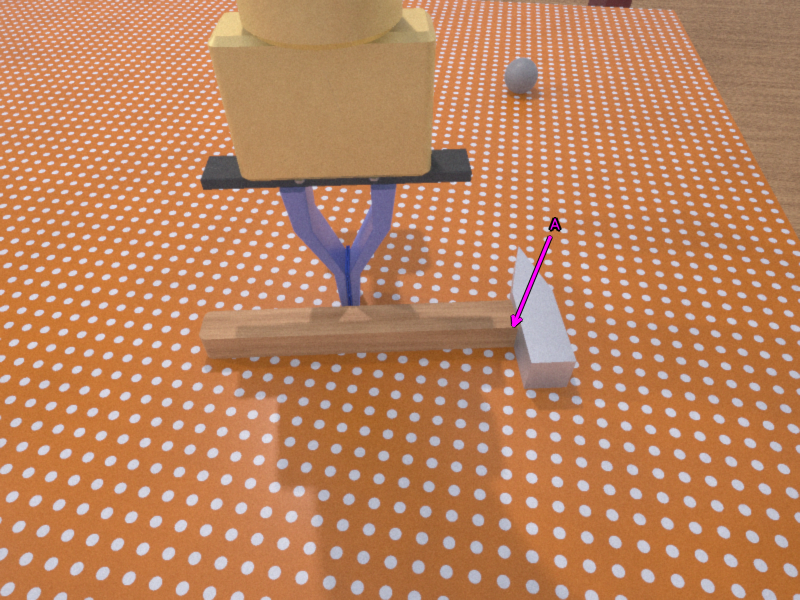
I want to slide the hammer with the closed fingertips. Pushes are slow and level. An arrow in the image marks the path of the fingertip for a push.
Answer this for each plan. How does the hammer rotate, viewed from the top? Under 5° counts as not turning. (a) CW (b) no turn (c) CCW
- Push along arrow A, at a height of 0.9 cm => c
